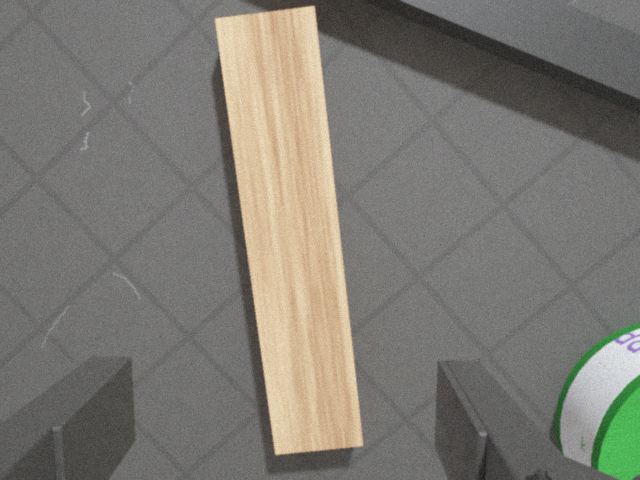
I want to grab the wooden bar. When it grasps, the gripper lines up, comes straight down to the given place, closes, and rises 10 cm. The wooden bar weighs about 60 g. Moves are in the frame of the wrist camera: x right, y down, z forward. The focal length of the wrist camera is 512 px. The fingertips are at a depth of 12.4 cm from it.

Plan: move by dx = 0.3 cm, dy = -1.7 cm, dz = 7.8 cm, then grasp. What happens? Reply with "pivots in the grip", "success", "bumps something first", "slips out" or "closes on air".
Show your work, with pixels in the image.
Open fingertips: (212, 293) and (398, 295)
Their height above the table: 0.9 cm
Way in: clear.
The fingers overlap it by 0.9 cm from their tips.
Width at the pads: 3.7 cm
Once gripped, the pads press on it about 5° from head-on.
Weight: about 60 g
Center of mass: (295, 241), 2.1 cm horizontally from the middle of where it's gripped
The pads can hold that.
Answer: success
